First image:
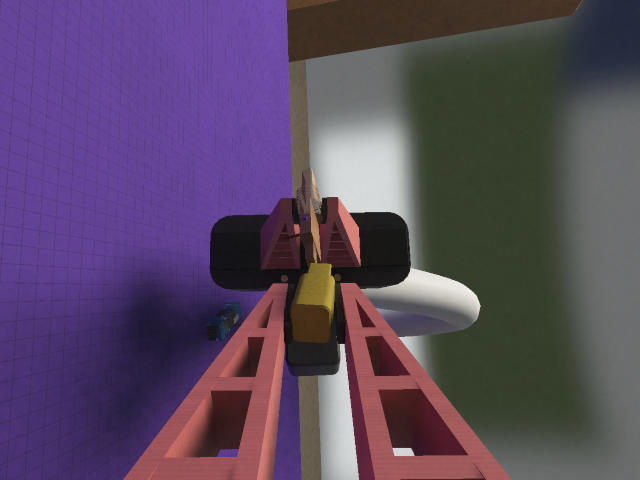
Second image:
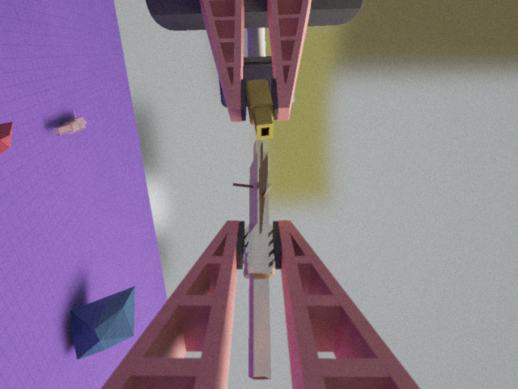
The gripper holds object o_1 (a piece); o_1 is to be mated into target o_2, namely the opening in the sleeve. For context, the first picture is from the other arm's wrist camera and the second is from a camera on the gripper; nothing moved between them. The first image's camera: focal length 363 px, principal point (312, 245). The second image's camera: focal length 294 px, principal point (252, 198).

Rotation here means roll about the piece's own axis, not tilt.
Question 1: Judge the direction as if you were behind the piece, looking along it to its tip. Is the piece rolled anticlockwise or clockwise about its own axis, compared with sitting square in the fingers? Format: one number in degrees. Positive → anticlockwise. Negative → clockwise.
-15
